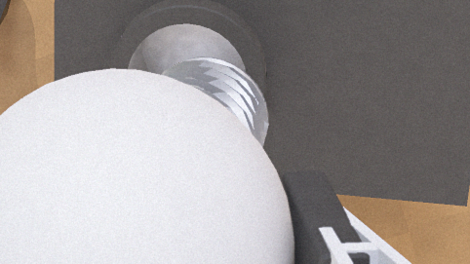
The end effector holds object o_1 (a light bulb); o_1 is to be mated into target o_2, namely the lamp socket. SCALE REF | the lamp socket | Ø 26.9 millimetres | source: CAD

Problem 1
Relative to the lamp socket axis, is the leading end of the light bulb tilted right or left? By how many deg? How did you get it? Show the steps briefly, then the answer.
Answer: Leading end at (209, 113)
50 mm back along its center line: (132, 222)
If it were straight, that would be at (189, 234)
The difference has a component of 58.8 px left
At about 6.59 px/mm, that's 58.8 / 6.59 = 8.9 mm
Its back end leans asin(8.9 / 50) = 10° that way, so its leading end points right
Final answer: Right, 10°
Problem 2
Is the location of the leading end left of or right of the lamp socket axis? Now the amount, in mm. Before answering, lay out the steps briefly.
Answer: Leading end at (209, 113), lamp socket at (186, 81)
Gap along the axis ≈ 13.7 mm
Pushed straight in, it lands at (212, 91)
Its miss has a component of 27.7 px right
Scale that way ≈ 4.52 px/mm
Offset = 27.7 / 4.52 = 6.1 mm
Final answer: Right, 6.1 mm
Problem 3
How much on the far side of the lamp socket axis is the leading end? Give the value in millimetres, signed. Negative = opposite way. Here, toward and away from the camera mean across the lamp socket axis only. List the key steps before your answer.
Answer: Leading end at (209, 113), lamp socket at (186, 81)
Gap along the axis ≈ 13.7 mm
Pushed straight in, it lands at (212, 91)
Its miss has a component of 3.5 px farther from the camera
Scale that way ≈ 4.23 px/mm
Offset = 3.5 / 4.23 = 0.8 mm
Final answer: 0.8
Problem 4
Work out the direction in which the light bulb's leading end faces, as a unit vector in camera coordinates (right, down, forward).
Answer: [0.33, -0.21, 0.92]
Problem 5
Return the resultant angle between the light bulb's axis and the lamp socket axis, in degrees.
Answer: 10°
